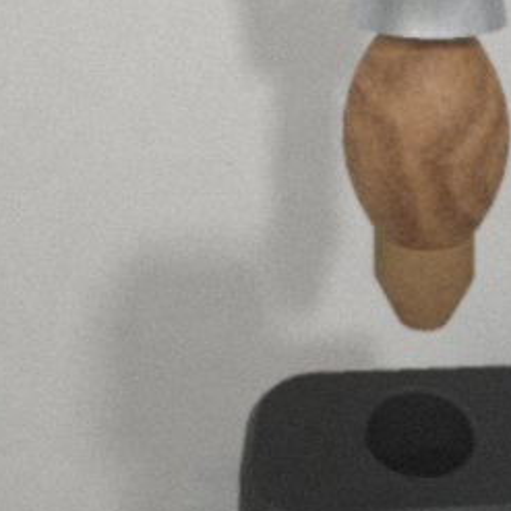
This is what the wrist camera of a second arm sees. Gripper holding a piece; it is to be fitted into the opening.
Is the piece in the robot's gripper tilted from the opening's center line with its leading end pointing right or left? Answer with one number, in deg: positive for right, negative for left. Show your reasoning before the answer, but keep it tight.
Leading end at [423, 313]
20 mm back along its center line: [425, 115]
If it were straight, that would be at [427, 115]
The difference has a component of 1.9 px left
At about 9.76 px/mm, that's 1.9 / 9.76 = 0.2 mm
Its rear end leans asin(0.2 / 20) = 1° that way, so its leading end points right
Answer: +1
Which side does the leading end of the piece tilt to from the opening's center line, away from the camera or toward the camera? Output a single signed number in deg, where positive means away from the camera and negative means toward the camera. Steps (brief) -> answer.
If it were straight, the piece would be seen about 58° from end-on
It's seen about 58° from end-on
Its rear end leans 58 - 58 = 0°
Answer: 0
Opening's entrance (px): [420, 428]
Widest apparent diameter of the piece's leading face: 54 px
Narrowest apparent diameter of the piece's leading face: 34 px
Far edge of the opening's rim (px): [420, 388]
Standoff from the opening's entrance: 11.5 mm
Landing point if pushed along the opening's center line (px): [420, 428]
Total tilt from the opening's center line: 1°
